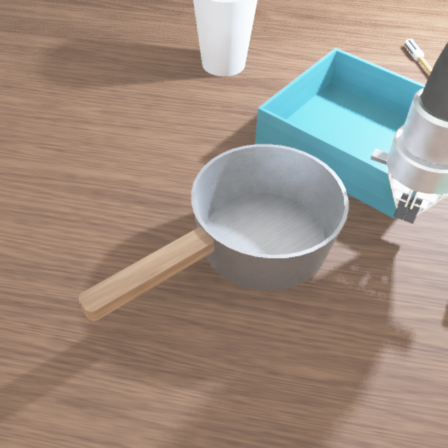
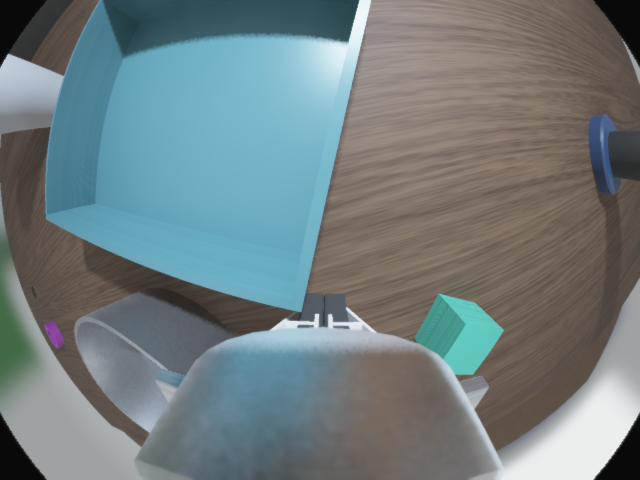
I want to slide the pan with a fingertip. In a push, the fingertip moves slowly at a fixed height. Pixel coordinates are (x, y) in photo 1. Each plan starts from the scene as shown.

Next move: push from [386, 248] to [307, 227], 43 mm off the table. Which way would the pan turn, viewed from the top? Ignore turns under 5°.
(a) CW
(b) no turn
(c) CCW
b

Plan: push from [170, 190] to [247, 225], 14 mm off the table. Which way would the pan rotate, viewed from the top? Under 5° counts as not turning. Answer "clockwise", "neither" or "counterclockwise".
neither
